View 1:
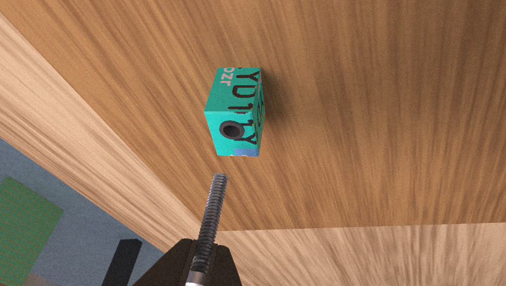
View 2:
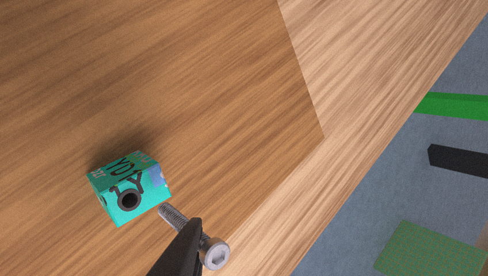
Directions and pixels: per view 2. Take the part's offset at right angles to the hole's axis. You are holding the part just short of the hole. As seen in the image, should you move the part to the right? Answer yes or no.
No
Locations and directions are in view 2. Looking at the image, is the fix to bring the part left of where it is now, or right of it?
The fix is to bring it left.
